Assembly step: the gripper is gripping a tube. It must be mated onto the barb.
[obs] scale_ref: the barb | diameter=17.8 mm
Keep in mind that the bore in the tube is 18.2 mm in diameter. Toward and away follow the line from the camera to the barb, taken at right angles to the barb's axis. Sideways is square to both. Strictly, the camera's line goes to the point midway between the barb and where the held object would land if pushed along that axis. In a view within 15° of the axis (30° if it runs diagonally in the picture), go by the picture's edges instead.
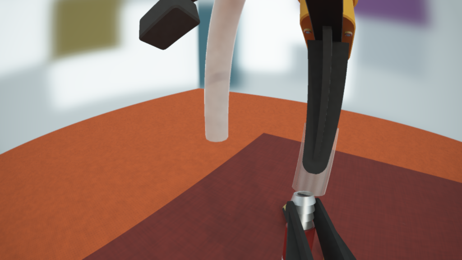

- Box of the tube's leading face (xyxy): [292, 184, 324, 196]
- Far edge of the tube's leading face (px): [308, 185]
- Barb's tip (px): [303, 193]
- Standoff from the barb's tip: 2.6 mm
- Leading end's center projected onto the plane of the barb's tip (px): [308, 193]
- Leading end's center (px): [308, 190]
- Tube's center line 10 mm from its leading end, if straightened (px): [309, 175]
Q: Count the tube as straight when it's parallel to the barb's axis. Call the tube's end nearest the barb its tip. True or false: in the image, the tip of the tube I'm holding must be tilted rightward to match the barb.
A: True
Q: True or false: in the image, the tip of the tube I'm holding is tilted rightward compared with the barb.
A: False
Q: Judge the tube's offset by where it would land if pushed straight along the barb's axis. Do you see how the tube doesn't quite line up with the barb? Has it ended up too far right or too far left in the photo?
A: It's ended up too far right.
